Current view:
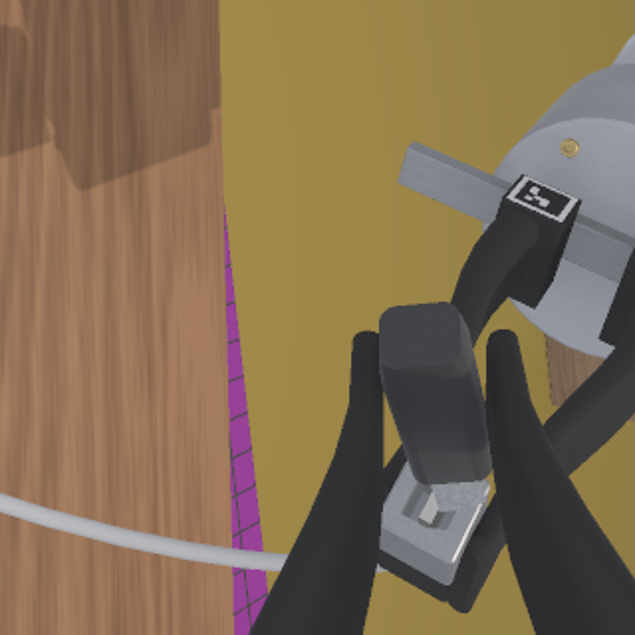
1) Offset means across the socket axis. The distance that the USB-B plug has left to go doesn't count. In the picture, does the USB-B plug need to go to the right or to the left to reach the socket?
It needs to go to the left.
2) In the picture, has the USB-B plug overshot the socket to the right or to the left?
It has overshot to the right.
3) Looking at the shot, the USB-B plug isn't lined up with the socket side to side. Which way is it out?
Right
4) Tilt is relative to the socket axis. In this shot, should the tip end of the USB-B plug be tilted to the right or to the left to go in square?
It should be tilted to the left.
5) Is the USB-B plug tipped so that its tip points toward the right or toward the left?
Its tip points toward the right.
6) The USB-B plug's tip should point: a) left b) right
a
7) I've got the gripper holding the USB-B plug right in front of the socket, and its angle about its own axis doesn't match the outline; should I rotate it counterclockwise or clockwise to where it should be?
Rotate it 29° clockwise.
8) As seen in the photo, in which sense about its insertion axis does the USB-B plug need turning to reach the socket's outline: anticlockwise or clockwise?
clockwise
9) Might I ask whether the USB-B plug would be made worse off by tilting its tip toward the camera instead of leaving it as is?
Yes
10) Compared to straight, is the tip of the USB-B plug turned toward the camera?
Yes
